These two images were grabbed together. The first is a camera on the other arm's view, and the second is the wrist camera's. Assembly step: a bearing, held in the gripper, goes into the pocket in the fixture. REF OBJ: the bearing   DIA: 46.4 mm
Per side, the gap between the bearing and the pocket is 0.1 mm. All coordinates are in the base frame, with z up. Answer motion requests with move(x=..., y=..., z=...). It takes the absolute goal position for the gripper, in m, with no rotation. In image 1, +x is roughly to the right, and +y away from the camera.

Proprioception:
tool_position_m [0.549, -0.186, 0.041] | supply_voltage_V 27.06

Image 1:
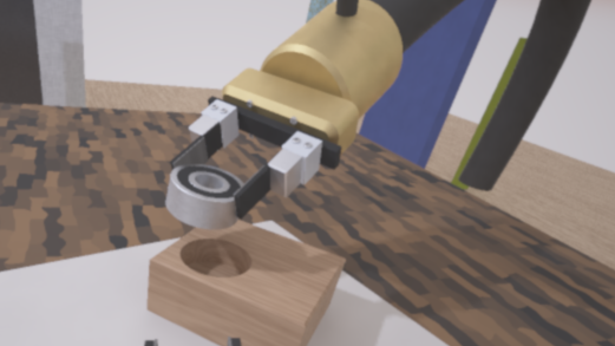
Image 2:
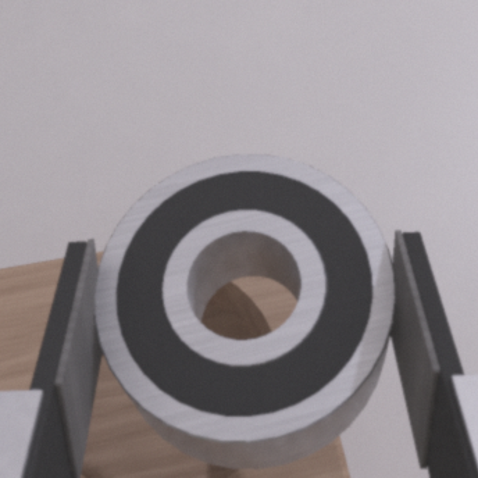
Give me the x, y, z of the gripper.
[0.549, -0.186, 0.041]
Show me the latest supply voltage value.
27.06 V
